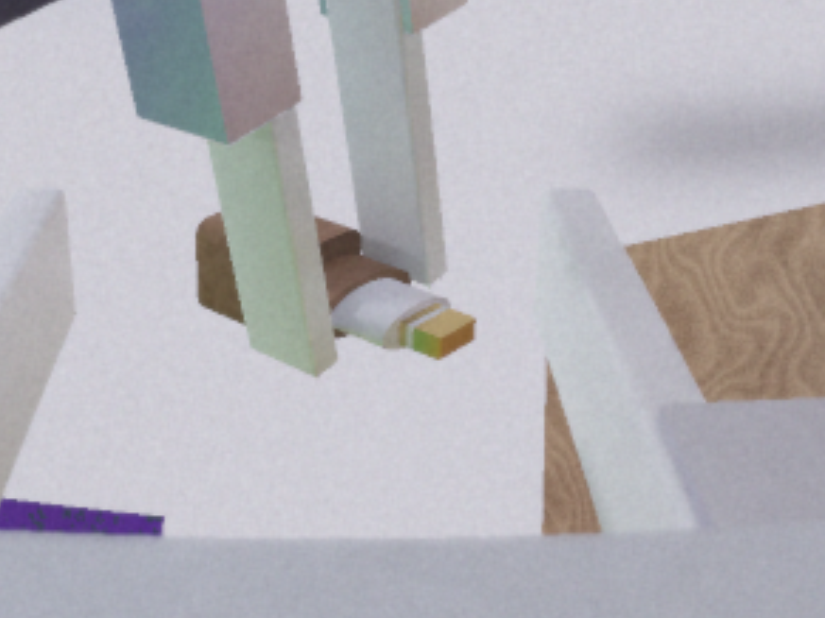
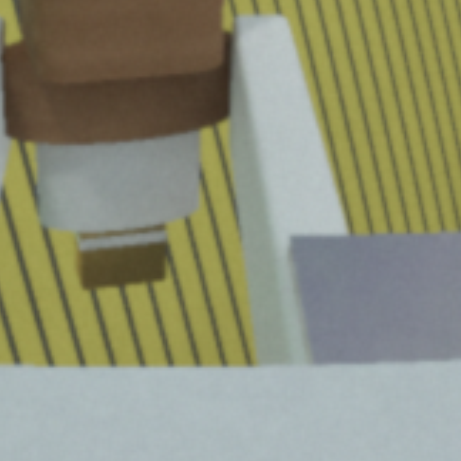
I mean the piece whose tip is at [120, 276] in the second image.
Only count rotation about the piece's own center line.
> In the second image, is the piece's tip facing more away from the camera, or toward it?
Away
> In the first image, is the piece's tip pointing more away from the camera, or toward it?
Toward
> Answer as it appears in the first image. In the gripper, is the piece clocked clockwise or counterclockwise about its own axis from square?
Clockwise
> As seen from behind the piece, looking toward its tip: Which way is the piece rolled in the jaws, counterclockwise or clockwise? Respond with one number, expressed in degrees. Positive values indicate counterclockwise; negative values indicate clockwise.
13
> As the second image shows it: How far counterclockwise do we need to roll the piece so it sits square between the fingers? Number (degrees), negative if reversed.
-13
